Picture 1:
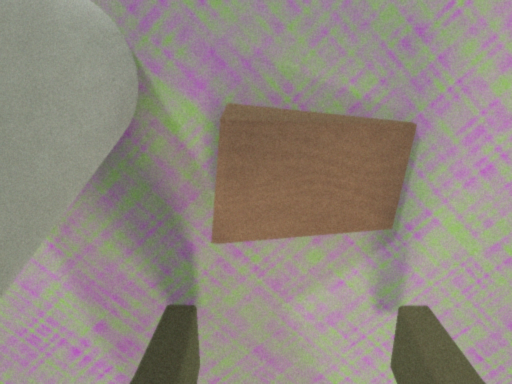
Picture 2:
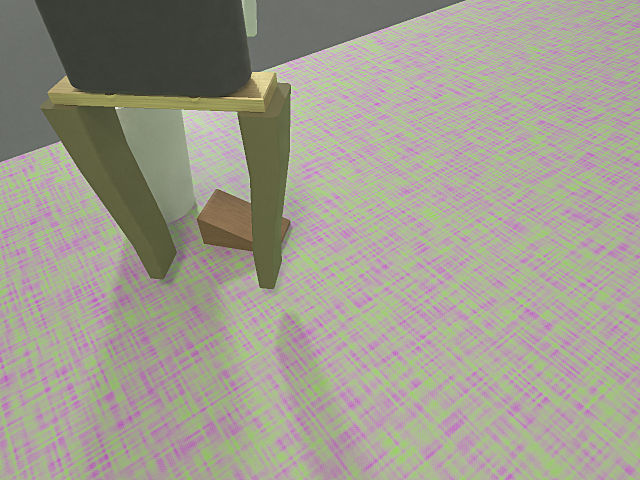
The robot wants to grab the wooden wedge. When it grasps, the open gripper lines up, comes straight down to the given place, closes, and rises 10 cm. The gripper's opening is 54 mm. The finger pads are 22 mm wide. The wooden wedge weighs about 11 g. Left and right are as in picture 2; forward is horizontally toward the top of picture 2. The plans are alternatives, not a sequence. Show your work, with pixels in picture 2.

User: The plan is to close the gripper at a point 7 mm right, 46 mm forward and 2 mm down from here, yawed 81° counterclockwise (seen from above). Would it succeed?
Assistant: Open fingertips: [220, 245] and [255, 190]
Their height above the table: 13 mm
Way in: clear.
The fingers overlap it by 6 mm from their tips.
Width at the pads: 29 mm
Once gripped, the pads press on it head-on.
Weight: about 11 g
Center of mass: [237, 223], 3 mm horizontally from the middle of where it's gripped
The pads can hold that.
Answer: Yes

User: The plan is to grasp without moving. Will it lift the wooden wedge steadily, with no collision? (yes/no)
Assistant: Open fingertips: [170, 265] and [263, 272]
Their height above the table: 15 mm
Way in: clear.
Between the pads: nothing. They close 20 mm to the side of it.
Answer: no

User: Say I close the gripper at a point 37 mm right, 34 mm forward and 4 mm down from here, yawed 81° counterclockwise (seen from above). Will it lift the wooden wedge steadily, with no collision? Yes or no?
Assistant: Open fingertips: [269, 261] and [300, 202]
Their height above the table: 11 mm
Way in: clear.
Between the pads: nothing. They close 4 mm short of it.
Answer: No
